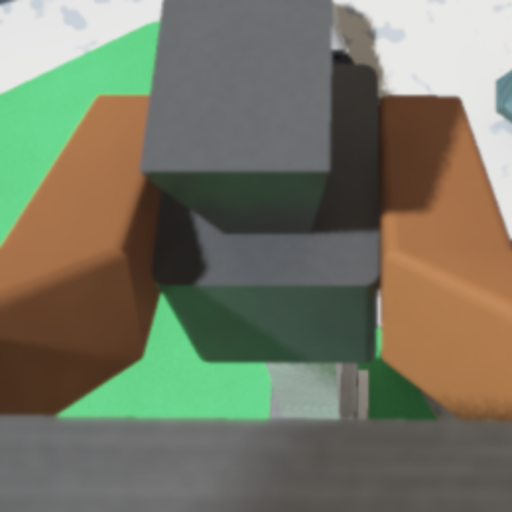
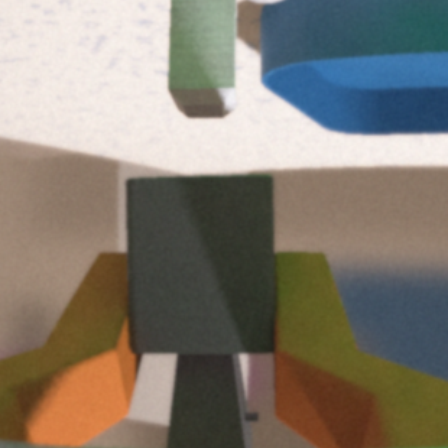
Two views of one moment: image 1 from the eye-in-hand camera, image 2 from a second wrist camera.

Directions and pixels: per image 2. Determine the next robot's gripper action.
It's lined up and straight, so guide it straight on.
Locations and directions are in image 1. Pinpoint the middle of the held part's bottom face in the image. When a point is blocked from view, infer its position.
(290,266)
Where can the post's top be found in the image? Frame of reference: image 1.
(298,294)
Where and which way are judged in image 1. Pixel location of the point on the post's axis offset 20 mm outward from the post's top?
(288,234)
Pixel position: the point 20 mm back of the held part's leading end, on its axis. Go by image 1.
(274,187)
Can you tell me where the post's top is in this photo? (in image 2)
(203,112)
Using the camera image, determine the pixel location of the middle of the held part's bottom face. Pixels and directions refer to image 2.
(205,182)
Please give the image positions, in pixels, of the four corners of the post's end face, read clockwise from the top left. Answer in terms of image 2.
(182,105), (221,104), (223,118), (188,118)
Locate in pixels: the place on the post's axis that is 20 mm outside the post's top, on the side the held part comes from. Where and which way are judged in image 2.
(203,239)
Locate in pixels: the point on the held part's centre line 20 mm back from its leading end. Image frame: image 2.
(208,311)
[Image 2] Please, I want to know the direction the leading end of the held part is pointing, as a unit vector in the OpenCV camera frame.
[-0.01, -0.99, -0.13]
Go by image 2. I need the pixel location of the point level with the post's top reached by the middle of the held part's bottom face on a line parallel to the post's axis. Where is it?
(206,111)
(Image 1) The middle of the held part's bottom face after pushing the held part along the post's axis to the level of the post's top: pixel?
(295,296)
